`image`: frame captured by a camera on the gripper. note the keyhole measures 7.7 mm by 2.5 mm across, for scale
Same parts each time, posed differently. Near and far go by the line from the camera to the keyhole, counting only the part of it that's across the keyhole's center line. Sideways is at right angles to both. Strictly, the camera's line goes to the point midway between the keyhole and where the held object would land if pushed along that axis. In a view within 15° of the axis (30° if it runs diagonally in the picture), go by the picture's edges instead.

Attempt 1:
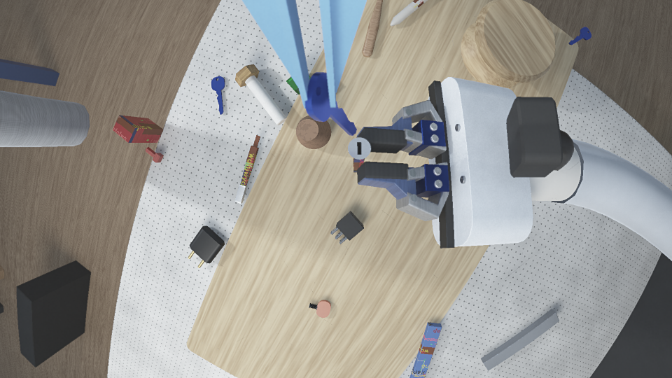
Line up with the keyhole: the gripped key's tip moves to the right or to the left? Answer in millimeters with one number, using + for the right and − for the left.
3.2

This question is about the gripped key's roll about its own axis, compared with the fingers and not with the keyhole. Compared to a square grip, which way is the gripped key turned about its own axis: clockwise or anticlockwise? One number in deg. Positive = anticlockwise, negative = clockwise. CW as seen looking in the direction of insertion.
-16

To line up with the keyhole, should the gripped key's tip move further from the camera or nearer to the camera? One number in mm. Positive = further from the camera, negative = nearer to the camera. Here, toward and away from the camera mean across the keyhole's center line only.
-2.6

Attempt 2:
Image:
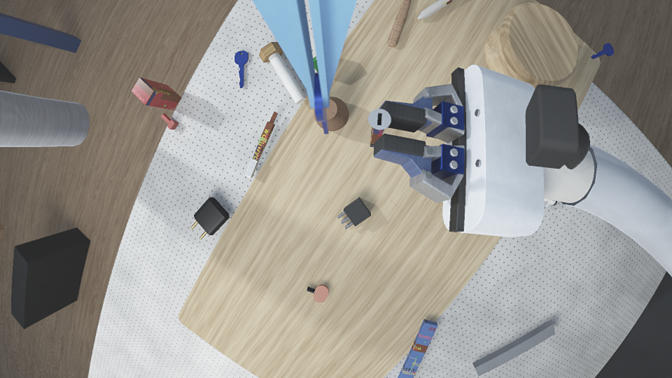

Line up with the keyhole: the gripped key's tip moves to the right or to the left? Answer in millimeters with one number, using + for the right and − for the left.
28.9

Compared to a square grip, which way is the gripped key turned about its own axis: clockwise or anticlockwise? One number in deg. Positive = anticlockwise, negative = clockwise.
0

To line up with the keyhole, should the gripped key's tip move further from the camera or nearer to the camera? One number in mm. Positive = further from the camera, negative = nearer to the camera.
13.2

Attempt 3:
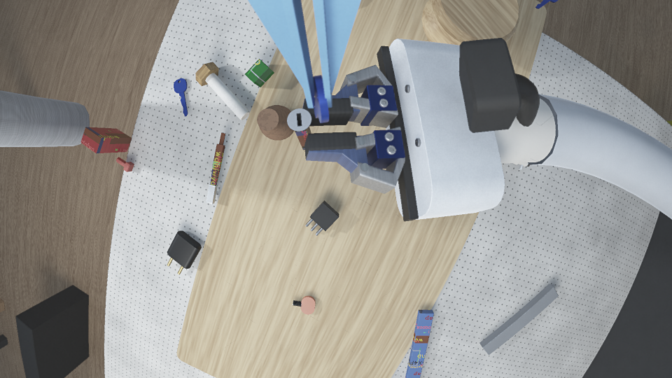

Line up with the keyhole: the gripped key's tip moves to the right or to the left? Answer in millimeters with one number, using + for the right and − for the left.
-10.0

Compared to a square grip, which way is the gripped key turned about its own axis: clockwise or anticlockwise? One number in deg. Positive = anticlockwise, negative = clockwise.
9

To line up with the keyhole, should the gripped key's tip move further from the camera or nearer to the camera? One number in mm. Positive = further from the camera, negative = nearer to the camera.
-0.2

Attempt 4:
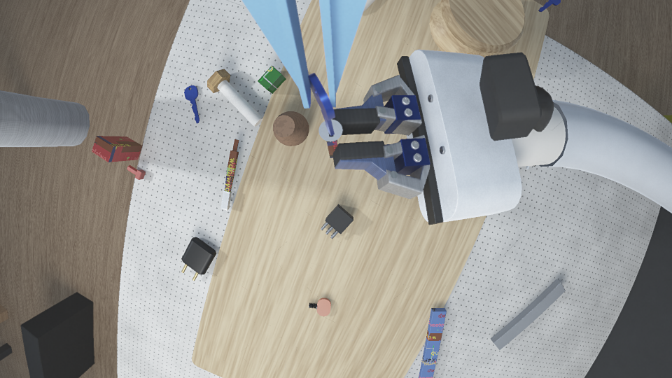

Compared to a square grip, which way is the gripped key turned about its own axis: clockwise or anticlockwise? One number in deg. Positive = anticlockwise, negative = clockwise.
26

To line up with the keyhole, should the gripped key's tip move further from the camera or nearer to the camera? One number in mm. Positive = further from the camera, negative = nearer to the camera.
4.4

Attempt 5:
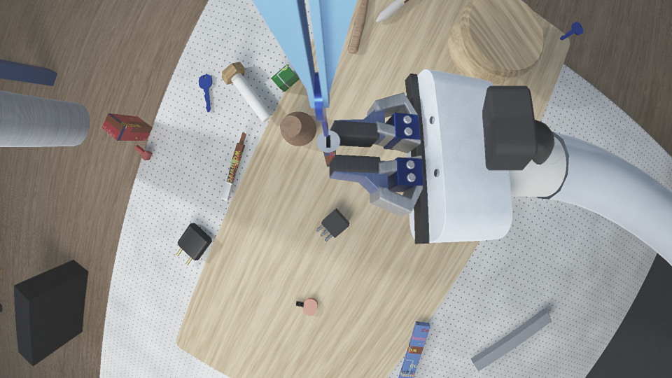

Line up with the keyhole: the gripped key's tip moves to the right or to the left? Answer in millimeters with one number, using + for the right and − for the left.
0.0

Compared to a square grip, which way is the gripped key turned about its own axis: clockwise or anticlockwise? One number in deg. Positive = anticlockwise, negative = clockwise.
0

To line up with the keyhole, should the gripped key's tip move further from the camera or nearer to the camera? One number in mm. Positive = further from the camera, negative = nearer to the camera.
0.0

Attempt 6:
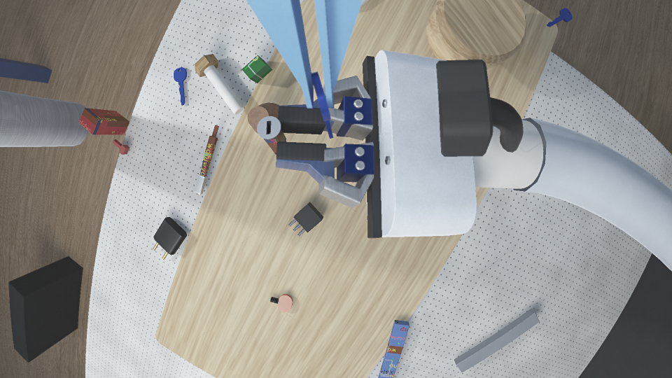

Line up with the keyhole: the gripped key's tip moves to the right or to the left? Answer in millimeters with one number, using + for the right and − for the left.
-28.9

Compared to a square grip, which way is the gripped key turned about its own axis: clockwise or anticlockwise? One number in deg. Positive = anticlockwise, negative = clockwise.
15

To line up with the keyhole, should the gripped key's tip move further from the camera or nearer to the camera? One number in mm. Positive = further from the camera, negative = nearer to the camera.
17.4

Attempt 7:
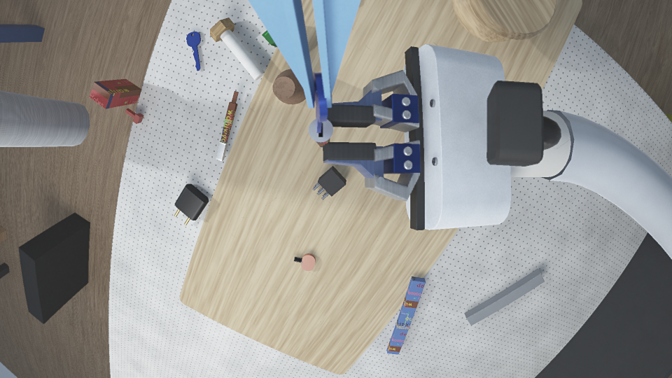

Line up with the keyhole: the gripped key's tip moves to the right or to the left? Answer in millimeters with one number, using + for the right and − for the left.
1.4

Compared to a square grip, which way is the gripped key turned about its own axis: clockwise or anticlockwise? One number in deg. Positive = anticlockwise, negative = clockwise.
8

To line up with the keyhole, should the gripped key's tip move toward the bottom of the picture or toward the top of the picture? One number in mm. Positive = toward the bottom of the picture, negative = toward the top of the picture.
0.7

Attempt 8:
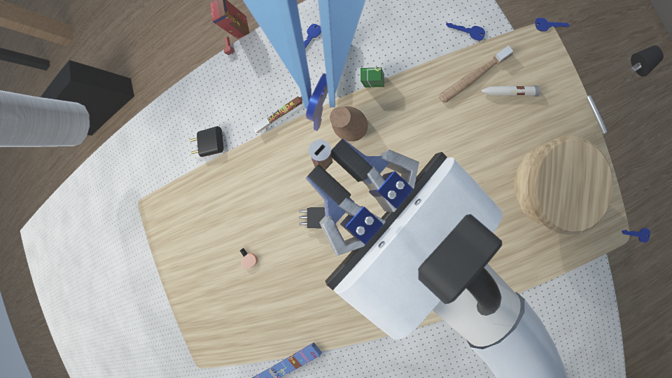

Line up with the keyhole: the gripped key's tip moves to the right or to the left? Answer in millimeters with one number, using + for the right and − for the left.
-2.5

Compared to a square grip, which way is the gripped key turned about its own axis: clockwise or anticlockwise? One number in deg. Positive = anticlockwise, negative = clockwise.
-23

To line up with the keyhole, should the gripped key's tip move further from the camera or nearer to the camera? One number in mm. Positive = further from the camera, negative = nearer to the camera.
-5.5
